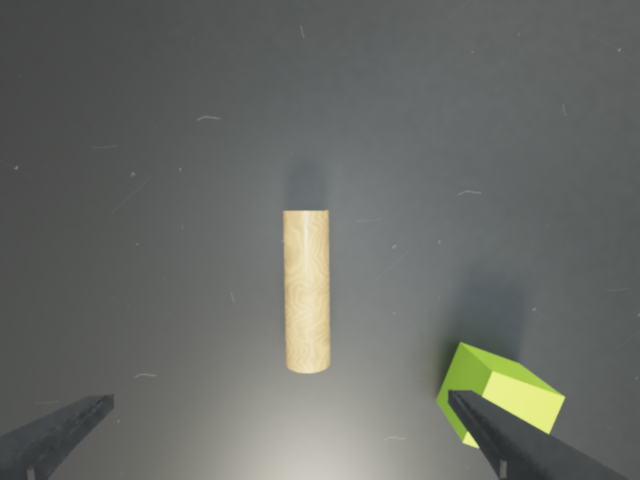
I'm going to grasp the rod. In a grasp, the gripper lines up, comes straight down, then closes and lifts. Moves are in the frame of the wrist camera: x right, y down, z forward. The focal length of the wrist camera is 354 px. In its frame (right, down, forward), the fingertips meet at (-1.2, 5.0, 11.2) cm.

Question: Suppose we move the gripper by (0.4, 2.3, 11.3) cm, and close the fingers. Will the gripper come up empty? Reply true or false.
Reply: false
